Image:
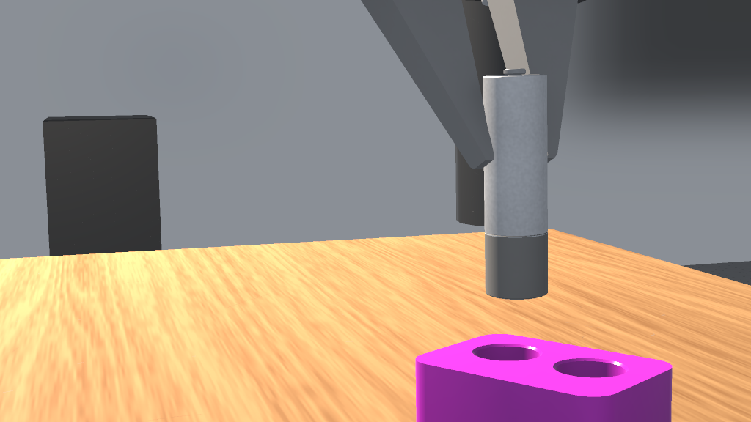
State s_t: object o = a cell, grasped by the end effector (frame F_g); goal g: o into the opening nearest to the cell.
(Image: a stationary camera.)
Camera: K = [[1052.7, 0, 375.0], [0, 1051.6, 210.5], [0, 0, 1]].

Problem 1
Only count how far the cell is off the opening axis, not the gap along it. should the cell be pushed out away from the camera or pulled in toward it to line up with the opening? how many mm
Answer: pushed out away from the camera, 2.7 mm
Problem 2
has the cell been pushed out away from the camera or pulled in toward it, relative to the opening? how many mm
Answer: pulled in toward the camera, 2.7 mm
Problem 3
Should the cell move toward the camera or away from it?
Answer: away
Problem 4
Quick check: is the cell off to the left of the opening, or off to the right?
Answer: It's off to the right.
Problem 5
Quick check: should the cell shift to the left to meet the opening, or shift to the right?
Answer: It should shift to the left.
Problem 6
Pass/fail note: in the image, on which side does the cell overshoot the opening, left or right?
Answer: Right
